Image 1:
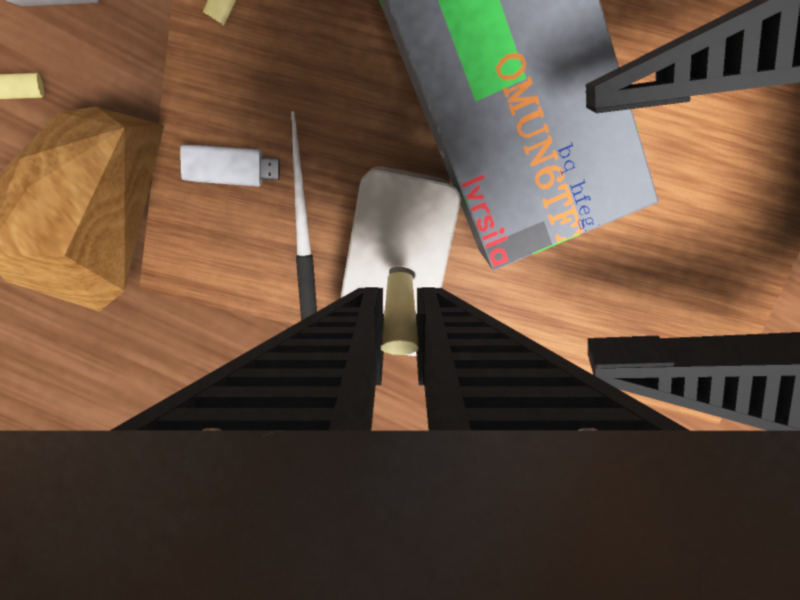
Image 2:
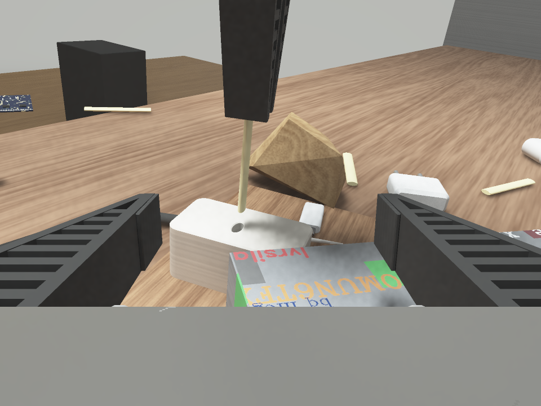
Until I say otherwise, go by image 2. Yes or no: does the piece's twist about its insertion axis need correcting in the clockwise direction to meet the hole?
Yes
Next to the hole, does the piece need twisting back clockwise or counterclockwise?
clockwise
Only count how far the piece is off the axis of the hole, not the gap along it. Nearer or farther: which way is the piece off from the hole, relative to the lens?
Farther
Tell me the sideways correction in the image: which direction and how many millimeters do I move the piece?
Left, 1 mm
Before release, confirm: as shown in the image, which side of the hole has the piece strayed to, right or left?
Right
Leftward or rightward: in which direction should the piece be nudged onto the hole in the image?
Leftward
